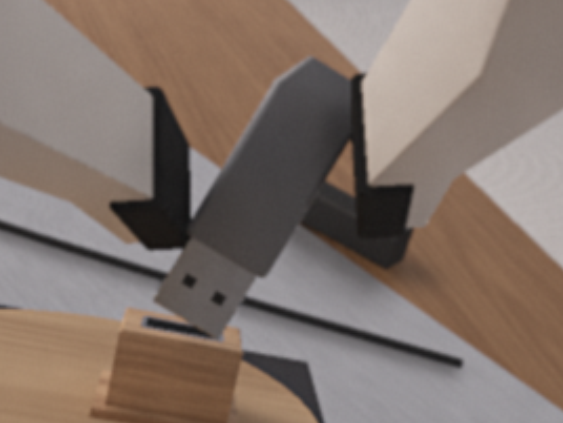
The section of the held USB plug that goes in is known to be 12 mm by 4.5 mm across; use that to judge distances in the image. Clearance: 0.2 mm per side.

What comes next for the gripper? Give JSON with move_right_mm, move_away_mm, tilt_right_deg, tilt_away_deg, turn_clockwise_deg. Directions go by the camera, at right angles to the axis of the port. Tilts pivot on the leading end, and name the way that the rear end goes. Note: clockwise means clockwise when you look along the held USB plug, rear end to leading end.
{"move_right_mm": -0.2, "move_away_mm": 8.2, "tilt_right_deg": -19, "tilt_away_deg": -5, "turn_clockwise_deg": -6}
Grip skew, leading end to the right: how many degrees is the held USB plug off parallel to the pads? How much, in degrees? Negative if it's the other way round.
-35
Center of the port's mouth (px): (183, 328)
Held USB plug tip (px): (186, 318)
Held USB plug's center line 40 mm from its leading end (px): (318, 99)
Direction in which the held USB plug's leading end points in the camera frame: [-0.52, 0.85, 0.06]
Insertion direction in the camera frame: [-0.22, 0.96, 0.19]
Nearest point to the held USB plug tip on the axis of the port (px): (188, 302)
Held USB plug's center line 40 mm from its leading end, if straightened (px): (240, 67)
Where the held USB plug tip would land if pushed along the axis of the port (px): (180, 345)
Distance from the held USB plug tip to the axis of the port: 8 mm
